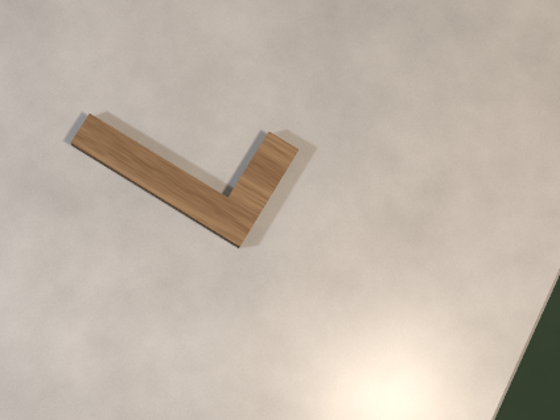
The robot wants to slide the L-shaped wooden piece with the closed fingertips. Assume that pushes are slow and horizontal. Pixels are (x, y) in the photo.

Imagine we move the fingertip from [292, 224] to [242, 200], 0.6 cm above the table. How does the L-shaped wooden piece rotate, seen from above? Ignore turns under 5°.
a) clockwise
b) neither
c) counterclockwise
b
